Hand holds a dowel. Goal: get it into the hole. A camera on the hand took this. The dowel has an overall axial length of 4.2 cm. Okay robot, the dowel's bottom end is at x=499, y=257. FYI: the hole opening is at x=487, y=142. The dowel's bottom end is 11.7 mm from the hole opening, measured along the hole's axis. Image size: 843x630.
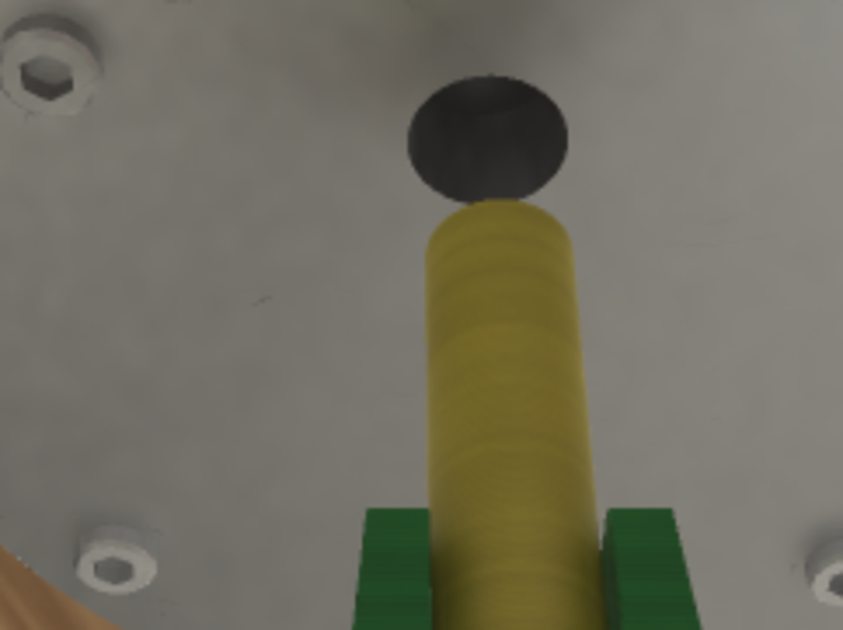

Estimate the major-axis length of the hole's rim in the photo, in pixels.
161 px
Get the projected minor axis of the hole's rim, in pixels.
129 px
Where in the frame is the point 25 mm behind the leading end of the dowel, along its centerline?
x=516, y=588
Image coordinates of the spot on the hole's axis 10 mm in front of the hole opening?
x=491, y=246
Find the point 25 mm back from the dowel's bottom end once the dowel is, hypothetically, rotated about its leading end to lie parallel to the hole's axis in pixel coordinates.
x=513, y=589
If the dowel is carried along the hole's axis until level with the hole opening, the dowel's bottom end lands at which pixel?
x=493, y=135
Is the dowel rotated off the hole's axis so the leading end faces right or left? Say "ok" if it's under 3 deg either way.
ok
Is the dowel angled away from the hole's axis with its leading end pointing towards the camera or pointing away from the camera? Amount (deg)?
0 deg
